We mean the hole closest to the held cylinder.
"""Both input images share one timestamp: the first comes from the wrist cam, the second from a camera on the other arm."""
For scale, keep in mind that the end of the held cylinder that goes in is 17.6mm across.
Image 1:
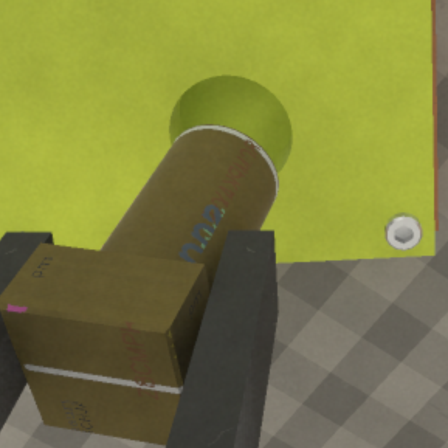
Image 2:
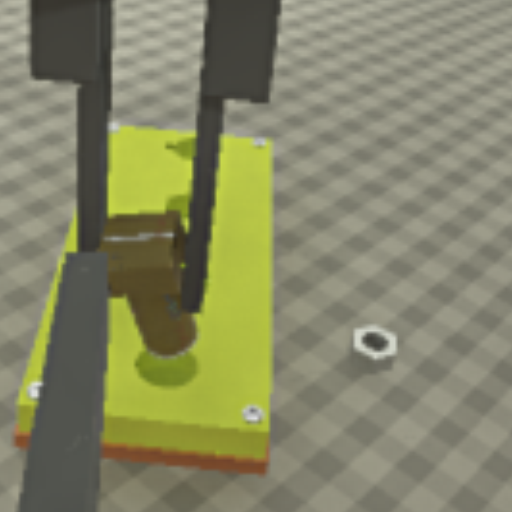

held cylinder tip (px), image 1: [224, 173]
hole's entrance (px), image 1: [230, 135]
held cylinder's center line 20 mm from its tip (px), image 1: [175, 255]
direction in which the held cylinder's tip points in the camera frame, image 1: [0.23, -0.65, 0.72]
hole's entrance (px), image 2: [167, 365]
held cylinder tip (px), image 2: [170, 335]
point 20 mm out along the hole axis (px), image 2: [170, 319]
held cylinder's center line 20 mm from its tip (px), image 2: [156, 295]
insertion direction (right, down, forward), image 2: [-0.04, 0.76, 0.65]
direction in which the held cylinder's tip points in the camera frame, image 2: [0.23, 0.62, 0.75]
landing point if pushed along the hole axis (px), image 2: [168, 367]
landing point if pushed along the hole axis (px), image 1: [233, 140]
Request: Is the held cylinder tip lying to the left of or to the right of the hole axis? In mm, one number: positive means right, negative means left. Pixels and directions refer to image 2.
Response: 0.3
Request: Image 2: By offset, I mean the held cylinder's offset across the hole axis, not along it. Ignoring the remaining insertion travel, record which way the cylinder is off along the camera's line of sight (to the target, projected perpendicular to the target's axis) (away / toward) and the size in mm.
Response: Toward, 0.9 mm
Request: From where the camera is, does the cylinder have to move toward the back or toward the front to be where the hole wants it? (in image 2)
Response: back
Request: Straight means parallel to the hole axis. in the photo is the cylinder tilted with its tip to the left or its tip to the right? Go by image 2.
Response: right
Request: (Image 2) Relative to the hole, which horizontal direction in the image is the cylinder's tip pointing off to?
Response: Right
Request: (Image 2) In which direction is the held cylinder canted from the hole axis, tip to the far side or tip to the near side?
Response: far side
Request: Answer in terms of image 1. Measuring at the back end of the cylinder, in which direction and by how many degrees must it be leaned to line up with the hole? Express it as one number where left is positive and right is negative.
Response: -9.1°
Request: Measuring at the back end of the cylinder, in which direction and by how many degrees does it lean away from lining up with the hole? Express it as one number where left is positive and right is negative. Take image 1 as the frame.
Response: +9.1°
